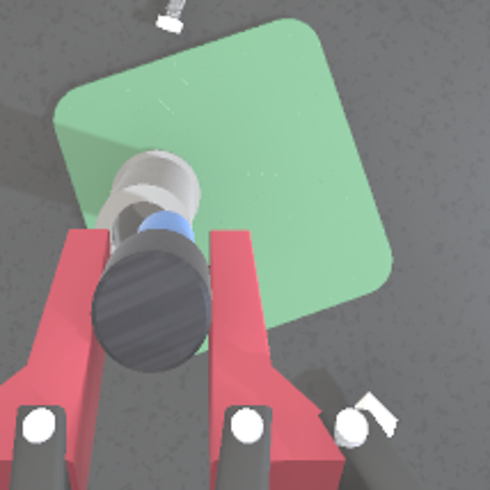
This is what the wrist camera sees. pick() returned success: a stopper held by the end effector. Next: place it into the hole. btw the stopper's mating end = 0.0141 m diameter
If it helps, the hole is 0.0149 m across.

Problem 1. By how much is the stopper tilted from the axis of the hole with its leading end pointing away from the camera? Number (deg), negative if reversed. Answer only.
0

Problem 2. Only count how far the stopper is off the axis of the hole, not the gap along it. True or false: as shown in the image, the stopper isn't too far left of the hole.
True

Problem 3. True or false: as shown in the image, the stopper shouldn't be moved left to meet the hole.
False

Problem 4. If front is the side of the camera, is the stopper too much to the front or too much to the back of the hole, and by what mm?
Too much to the front, 1 mm.

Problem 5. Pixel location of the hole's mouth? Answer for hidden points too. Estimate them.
(143, 233)

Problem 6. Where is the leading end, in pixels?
(165, 239)

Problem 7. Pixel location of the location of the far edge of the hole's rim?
(135, 264)

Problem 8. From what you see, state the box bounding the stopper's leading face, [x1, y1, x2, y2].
[136, 210, 193, 268]

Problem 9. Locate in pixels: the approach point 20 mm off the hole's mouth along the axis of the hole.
(135, 258)

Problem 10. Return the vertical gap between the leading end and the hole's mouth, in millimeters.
6

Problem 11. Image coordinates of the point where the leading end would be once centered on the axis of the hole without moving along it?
(141, 240)

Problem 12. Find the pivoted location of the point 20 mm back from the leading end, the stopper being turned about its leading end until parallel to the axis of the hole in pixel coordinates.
(160, 267)

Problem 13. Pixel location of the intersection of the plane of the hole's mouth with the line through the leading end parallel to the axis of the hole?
(166, 232)

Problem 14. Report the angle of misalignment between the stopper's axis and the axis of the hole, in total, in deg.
0
